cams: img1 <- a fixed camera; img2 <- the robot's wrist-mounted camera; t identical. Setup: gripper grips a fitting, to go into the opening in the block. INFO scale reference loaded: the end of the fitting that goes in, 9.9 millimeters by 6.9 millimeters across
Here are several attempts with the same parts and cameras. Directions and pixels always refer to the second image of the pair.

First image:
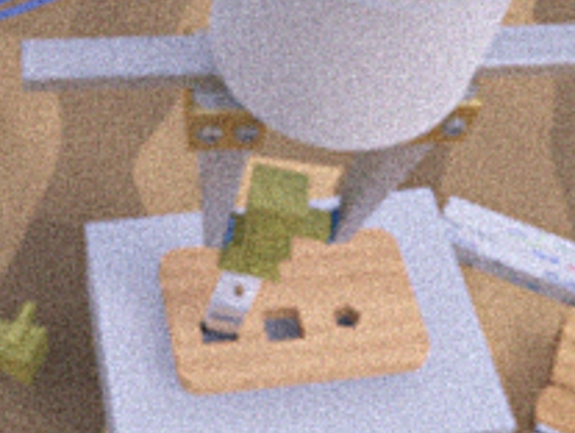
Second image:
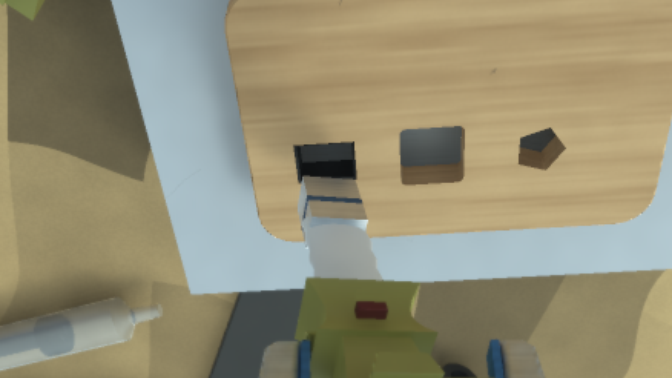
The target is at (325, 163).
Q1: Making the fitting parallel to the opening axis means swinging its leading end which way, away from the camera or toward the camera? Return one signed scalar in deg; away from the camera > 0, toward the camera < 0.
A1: -1
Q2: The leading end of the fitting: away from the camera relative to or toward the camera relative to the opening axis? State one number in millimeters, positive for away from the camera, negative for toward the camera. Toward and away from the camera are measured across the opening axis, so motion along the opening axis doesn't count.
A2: 1.6
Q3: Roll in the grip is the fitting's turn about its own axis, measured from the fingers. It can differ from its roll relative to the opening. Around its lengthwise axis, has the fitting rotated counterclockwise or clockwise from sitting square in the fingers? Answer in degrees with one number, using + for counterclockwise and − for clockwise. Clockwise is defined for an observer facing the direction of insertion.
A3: -11
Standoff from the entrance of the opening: 7.5 mm

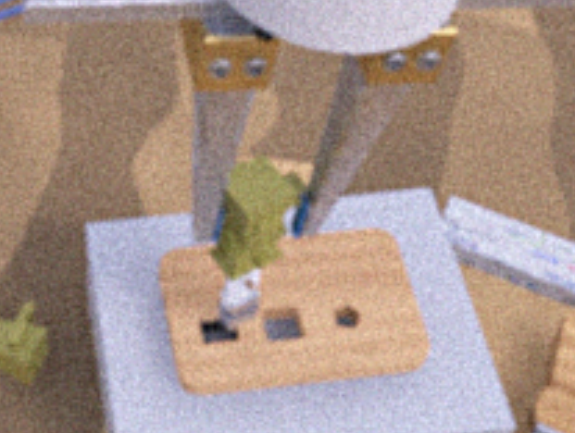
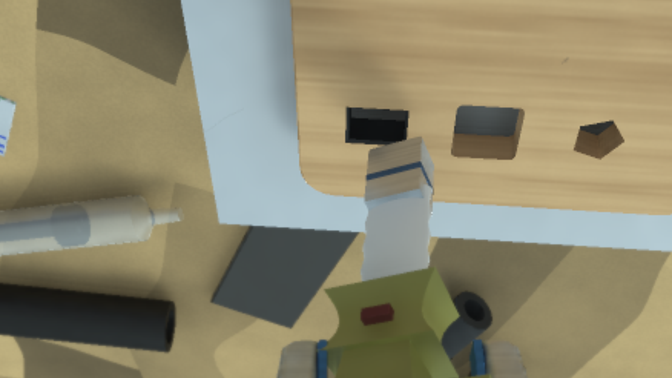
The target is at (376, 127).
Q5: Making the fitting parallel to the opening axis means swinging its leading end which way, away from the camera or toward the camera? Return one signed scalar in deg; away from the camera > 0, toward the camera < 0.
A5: 0
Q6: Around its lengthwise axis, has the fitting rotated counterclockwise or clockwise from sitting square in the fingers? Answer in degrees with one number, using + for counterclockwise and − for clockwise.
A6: 23
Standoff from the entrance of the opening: 7.2 mm

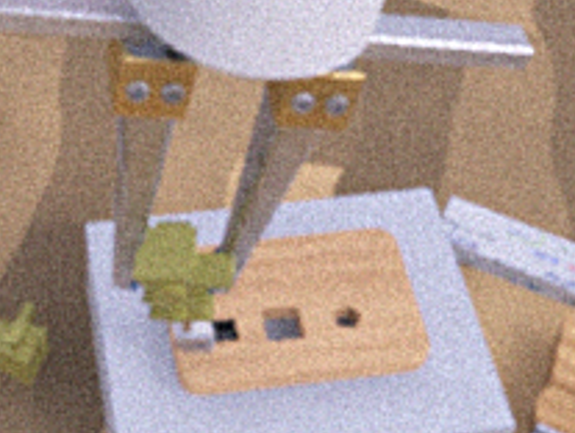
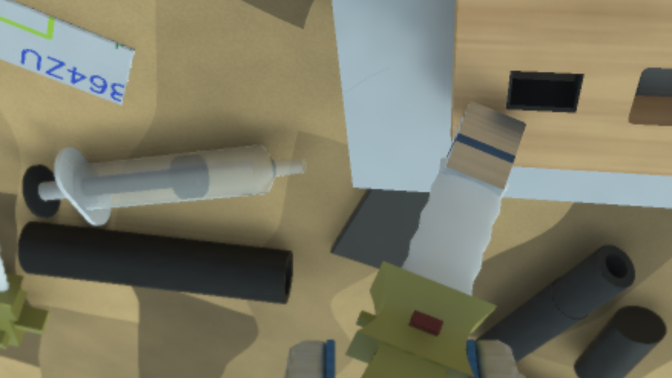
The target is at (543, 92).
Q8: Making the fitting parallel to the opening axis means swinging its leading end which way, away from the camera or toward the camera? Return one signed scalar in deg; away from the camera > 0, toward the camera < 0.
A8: 7
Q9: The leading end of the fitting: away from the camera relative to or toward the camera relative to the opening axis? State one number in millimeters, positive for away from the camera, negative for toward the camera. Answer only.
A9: 4.7
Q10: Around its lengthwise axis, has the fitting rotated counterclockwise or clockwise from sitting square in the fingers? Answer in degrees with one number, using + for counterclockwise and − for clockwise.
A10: -8
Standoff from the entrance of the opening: 2.2 mm
